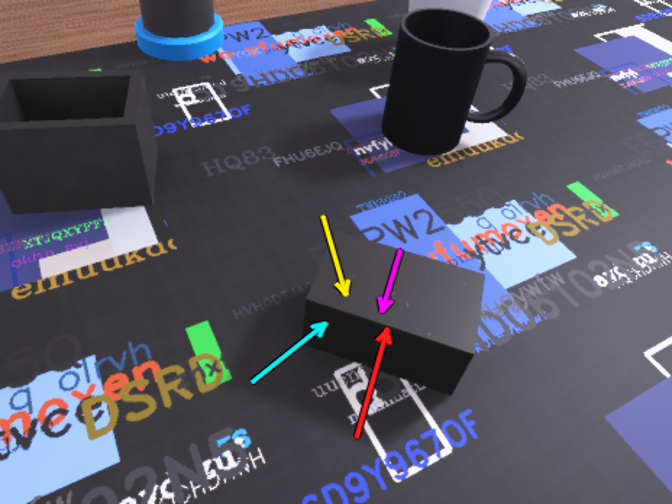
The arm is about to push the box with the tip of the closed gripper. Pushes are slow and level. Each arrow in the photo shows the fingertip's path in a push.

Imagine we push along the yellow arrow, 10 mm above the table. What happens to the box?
It slides, and turns counterclockwise by about 15° (seen from above).

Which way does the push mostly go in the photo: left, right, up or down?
down

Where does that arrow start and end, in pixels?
From (323, 216) to (345, 293)
